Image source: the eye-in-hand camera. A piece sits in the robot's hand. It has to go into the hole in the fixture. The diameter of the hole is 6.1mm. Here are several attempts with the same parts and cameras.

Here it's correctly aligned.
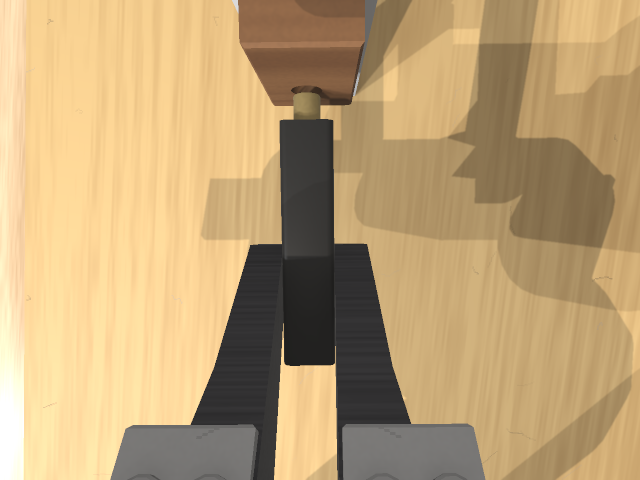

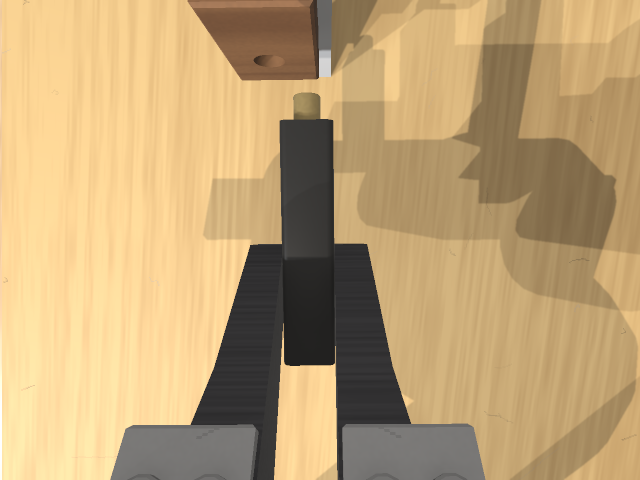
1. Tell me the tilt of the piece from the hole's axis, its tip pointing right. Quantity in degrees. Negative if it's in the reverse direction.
0
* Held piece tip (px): (306, 96)
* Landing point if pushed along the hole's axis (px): (306, 59)
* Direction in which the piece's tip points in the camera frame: [-0.01, -1.00, -0.09]
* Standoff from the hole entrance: 0.007 m

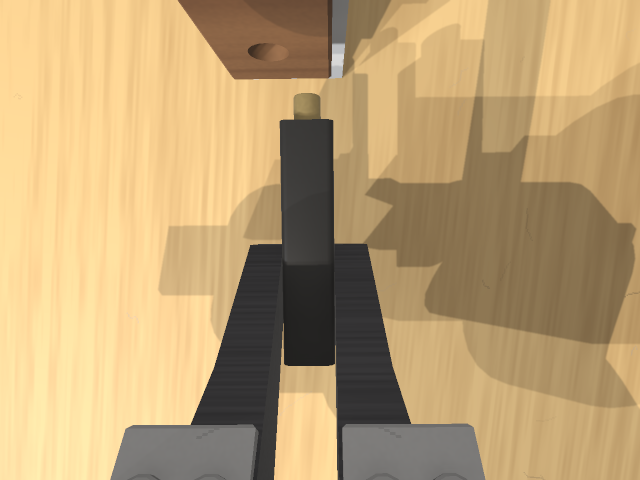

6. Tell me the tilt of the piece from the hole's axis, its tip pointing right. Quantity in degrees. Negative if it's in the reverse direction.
0
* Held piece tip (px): (307, 97)
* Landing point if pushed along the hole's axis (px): (306, 92)
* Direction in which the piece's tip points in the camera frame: [-0.01, -1.00, -0.07]
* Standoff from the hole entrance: 0.001 m

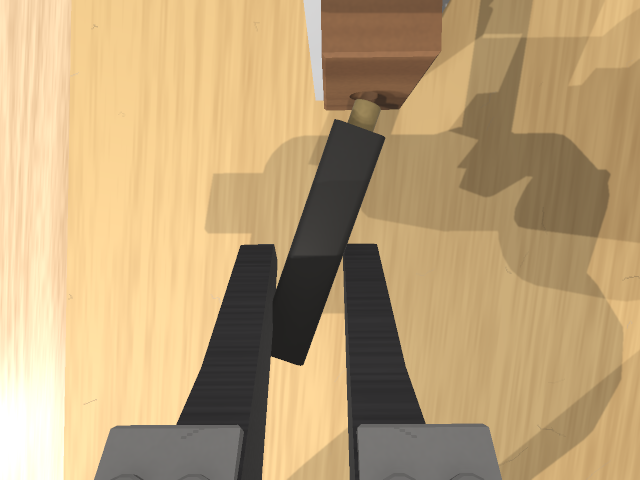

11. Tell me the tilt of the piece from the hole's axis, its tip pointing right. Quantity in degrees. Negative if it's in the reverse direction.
20
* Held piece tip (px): (368, 104)
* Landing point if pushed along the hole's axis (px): (368, 90)
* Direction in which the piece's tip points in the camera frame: [0.33, -0.94, -0.12]
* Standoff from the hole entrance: 0.003 m

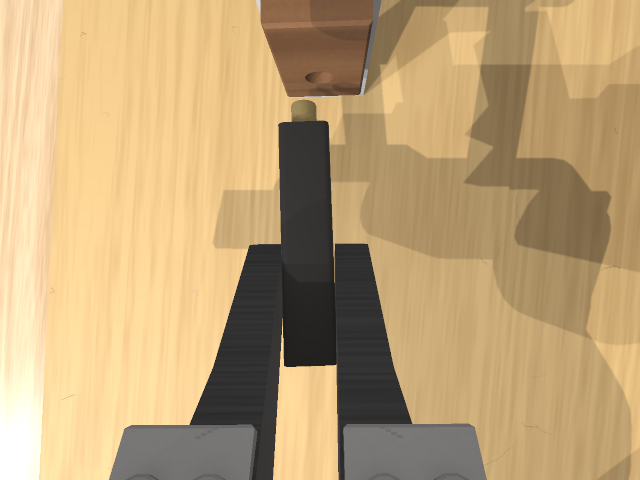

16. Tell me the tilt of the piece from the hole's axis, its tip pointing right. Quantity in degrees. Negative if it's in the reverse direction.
-1
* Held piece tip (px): (303, 105)
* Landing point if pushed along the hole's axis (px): (303, 77)
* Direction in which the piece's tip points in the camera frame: [-0.04, -0.99, 0.10]
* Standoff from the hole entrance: 0.006 m

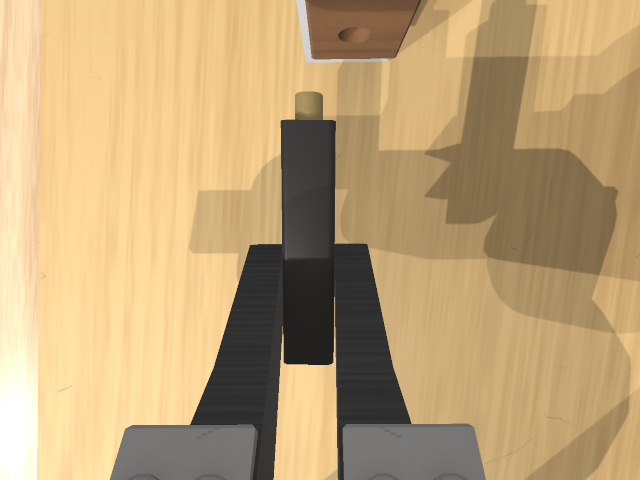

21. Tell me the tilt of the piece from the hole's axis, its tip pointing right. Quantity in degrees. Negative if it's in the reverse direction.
1
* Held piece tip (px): (309, 94)
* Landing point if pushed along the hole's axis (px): (308, 43)
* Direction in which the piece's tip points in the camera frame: [0.01, -0.99, -0.15]
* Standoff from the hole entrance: 0.009 m

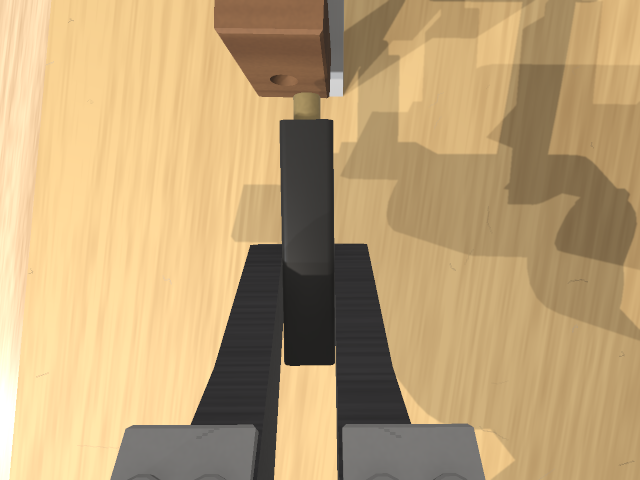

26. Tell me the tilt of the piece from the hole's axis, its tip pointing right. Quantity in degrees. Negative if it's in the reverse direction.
-3
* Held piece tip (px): (306, 96)
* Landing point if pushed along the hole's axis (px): (307, 66)
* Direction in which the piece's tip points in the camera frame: [-0.01, -1.00, -0.09]
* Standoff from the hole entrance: 0.006 m
